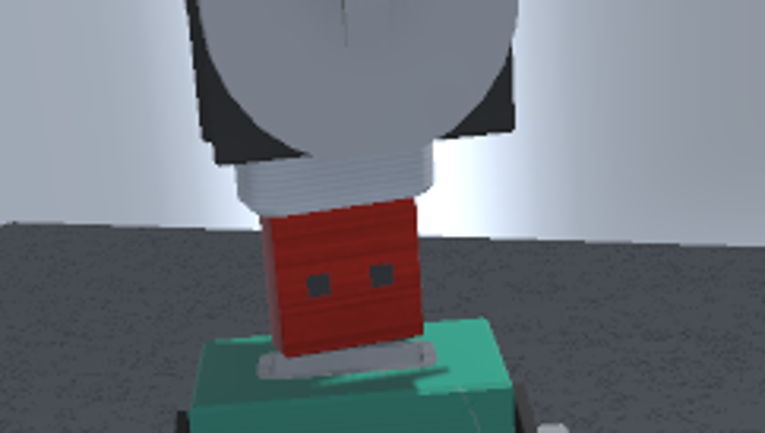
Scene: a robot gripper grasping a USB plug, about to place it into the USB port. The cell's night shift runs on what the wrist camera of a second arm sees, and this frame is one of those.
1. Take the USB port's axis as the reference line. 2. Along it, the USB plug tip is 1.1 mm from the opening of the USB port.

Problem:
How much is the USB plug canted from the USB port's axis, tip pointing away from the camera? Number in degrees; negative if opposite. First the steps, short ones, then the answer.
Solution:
Tip at (347, 340)
10 mm back along its center line: (338, 221)
If it were straight, that would be at (338, 221)
The difference has a component of 0.0 px towards the camera
At about 2.9 px/mm, that's 0.0 / 2.9 = 0.0 mm
Its back end leans asin(0.0 / 10) = 0° that way
So: 0
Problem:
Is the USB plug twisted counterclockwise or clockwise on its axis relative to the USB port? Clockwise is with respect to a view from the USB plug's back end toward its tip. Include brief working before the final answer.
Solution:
Across its tip, its midline runs from (277, 352) to (416, 329)
Matched to the USB port, that would run from (275, 346) to (420, 334)
So it's rolled about 15° counterclockwise
So: counterclockwise
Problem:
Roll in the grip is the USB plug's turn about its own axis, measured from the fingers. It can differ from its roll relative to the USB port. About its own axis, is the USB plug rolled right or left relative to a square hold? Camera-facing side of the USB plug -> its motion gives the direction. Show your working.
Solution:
Across its tip, its midline runs from (277, 352) to (416, 329)
Square in the fingers, that would run from (276, 350) to (418, 331)
So it's rolled about 6° right
So: right
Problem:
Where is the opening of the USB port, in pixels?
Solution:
(346, 359)
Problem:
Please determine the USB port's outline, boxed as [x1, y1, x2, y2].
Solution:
[270, 344, 424, 376]
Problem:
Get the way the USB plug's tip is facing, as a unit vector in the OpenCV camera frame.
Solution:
[0.09, 0.92, 0.39]
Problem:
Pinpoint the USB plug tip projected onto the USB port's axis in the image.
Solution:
(345, 347)
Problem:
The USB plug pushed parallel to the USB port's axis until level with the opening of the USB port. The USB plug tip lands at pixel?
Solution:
(348, 353)
